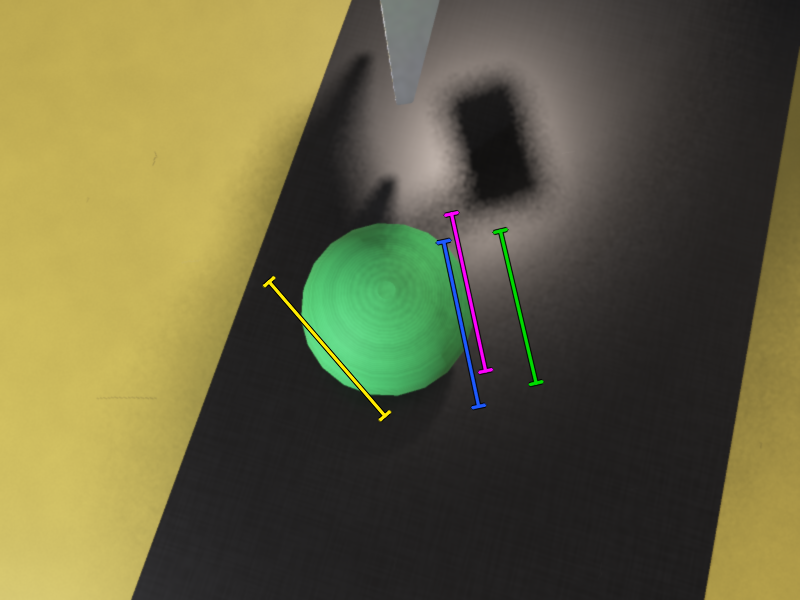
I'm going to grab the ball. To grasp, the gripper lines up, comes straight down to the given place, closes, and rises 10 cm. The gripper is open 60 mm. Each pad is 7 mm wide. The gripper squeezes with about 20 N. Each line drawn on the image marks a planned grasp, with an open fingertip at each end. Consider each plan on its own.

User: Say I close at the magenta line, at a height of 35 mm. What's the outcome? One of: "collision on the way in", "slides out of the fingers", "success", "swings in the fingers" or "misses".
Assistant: slides out of the fingers

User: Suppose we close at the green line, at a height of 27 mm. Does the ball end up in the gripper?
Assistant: No

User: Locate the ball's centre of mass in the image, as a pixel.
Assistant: (387, 309)
